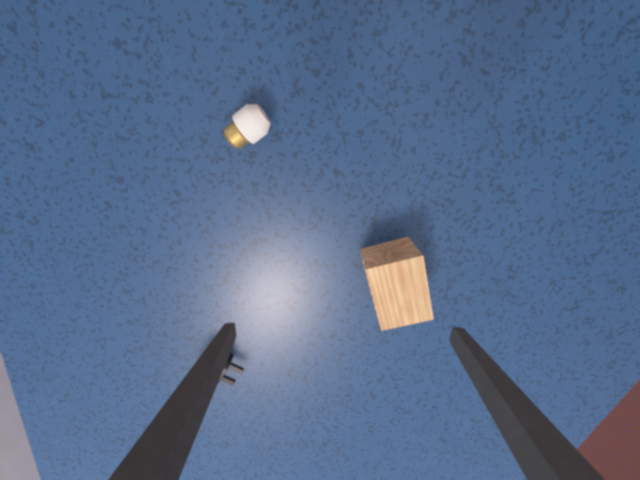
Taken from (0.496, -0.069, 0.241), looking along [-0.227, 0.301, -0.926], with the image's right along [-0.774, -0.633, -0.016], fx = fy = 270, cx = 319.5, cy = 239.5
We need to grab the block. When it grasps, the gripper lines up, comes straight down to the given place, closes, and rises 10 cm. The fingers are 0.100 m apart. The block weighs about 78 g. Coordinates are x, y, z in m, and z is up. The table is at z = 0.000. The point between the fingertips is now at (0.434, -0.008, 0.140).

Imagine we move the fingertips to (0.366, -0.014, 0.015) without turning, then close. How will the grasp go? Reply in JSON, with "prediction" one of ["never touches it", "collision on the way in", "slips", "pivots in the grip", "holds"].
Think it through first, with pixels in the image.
Open fingertips: (341, 271) and (447, 273)
Their height above the table: 0.015 m
Way in: clear.
The fingers overlap it by 0.027 m from their tips.
Width at the pads: 0.052 m
Once gripped, the pads press on it about 15° from head-on.
Weight: about 78 g
Center of mass: (395, 282), 0.008 m horizontally from the middle of where it's gripped
The pads can hold that.
Answer: {"prediction": "holds"}

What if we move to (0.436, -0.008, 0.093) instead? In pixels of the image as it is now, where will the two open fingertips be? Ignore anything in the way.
(256, 276) and (416, 279)

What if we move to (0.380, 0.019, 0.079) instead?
(303, 332) and (436, 335)
